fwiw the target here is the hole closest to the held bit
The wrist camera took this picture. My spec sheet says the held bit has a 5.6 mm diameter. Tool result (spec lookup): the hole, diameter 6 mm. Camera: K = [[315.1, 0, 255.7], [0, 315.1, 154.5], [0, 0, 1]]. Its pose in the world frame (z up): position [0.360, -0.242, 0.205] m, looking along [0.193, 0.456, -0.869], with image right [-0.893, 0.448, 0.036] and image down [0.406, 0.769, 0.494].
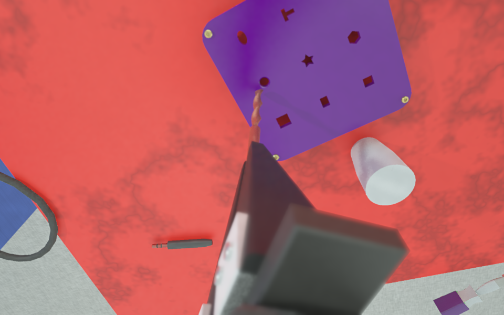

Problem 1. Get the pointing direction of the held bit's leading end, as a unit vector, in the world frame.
[-0.21, -0.20, -0.96]

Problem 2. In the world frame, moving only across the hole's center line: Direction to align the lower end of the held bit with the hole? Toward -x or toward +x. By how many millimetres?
-x, 5.0 mm

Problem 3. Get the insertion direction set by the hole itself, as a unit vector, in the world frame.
[0.00, 0.00, -1.00]

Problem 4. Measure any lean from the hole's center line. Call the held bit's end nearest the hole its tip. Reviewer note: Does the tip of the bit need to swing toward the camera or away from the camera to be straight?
The tip needs to swing 15° away from the camera.

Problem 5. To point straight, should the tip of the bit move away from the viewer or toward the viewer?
away

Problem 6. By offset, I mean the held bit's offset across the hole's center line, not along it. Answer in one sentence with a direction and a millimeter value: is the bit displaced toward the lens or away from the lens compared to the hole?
It is displaced 3.7 mm away from the lens.

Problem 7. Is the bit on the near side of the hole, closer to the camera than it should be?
No

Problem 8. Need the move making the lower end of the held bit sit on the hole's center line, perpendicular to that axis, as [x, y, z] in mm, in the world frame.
[-5.0, -2.3, 0.0]

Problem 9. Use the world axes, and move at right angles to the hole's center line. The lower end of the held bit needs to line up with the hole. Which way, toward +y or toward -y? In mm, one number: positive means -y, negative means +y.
+2.3

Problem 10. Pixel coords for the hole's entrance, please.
x=264, y=82

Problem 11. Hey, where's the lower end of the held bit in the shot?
x=259, y=91

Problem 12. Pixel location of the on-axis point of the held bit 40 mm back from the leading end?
x=254, y=135

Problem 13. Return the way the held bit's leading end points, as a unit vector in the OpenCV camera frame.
[0.06, -0.71, 0.70]

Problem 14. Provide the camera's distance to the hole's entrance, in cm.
19.8 cm

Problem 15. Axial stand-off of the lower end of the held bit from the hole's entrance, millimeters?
3.9 mm

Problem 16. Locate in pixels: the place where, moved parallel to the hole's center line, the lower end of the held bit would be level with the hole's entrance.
x=258, y=89

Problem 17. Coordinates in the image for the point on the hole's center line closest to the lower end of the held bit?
x=264, y=84

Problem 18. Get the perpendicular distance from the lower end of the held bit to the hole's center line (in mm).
5.5 mm
